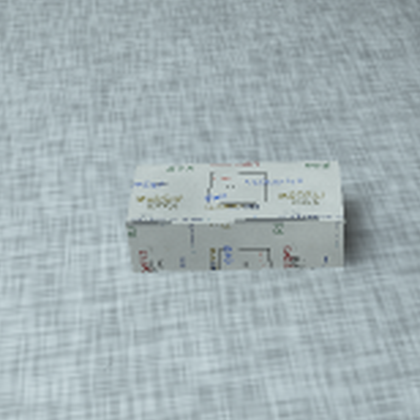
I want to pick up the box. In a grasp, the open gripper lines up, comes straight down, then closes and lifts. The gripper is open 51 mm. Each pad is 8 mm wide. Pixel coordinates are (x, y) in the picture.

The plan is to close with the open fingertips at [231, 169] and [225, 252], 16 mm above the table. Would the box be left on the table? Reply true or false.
false
